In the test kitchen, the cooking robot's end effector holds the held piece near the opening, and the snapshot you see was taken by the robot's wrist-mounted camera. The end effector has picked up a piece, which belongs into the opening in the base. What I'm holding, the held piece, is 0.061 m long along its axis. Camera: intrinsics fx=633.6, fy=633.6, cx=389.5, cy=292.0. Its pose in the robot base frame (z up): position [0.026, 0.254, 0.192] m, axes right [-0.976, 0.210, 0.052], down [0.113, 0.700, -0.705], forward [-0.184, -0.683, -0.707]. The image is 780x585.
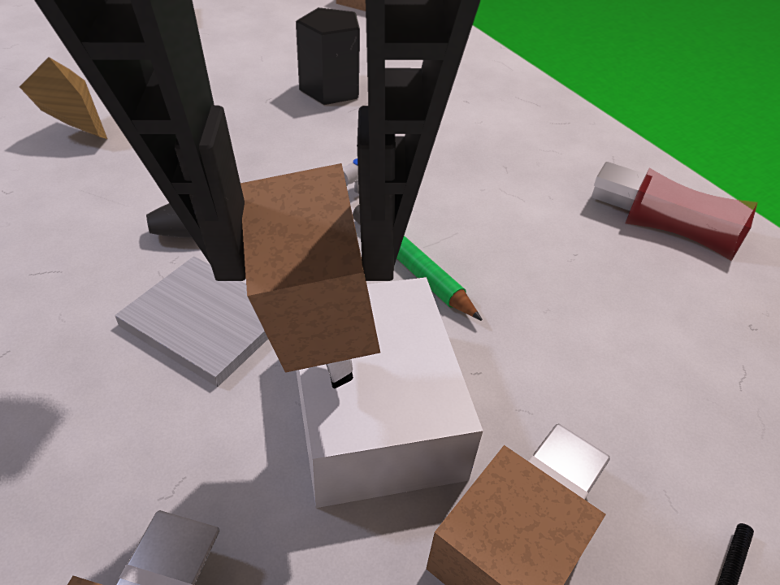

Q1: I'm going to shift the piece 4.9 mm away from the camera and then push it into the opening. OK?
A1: No. Tilt the piece's top 9° right and 10° away from the camera, pivoting on its tip. Roll it 2° counterclockwise, as seen from its top. Then make that move, and push it straight in.
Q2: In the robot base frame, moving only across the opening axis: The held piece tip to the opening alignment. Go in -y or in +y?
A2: -y
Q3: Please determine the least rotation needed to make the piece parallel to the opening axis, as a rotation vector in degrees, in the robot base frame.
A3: [9, -10, 0]
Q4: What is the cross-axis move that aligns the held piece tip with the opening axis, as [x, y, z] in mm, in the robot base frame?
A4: [-0.5, -4.8, 0.0]
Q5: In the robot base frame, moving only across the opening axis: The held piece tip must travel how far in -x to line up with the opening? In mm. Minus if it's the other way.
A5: 0.5
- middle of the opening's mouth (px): (338, 362)
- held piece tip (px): (339, 353)
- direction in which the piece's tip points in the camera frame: [0.09, 0.56, 0.82]
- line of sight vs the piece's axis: 30°
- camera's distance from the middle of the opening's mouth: 20.7 cm
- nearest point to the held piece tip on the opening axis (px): (338, 341)
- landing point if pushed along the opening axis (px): (339, 374)
